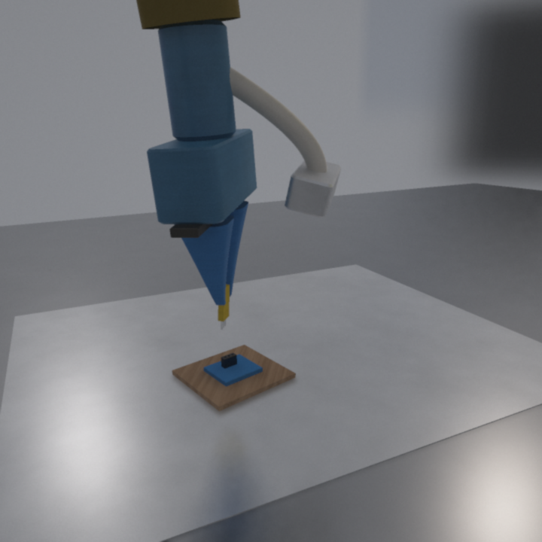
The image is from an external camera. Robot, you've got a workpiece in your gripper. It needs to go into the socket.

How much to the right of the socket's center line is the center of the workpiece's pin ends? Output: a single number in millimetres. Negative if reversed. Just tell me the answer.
-3.3
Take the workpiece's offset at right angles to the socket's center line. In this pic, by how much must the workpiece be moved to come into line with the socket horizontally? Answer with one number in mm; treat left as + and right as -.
-3.3 mm
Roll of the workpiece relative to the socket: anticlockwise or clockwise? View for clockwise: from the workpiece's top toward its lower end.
Anticlockwise
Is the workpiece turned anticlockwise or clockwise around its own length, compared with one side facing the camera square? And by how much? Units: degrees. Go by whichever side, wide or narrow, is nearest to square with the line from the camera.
Can't tell exactly from this view: somewhere between 59° clockwise and 16° clockwise. I'd look again from closer, or from another side.
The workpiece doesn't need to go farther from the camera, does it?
Yes, it does.
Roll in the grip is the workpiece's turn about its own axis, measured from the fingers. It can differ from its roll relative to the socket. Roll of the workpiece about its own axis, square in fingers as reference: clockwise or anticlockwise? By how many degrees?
Hard to tell from this view: probably between 37° clockwise and 6° anticlockwise. A closer look or another angle would help.
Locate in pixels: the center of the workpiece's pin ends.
[223, 327]
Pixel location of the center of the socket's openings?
[228, 355]
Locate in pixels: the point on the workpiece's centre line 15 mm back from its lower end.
[223, 309]
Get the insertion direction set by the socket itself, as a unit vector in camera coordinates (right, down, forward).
[0.01, 0.96, 0.29]
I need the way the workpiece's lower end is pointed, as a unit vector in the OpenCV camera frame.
[-0.05, 0.95, 0.31]
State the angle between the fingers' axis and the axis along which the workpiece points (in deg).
8°
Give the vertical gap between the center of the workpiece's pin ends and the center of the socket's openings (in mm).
29.7 mm
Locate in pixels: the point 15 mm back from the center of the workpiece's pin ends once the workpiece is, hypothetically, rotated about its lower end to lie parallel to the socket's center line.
[222, 309]
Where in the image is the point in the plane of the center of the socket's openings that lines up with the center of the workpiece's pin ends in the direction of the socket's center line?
[225, 362]
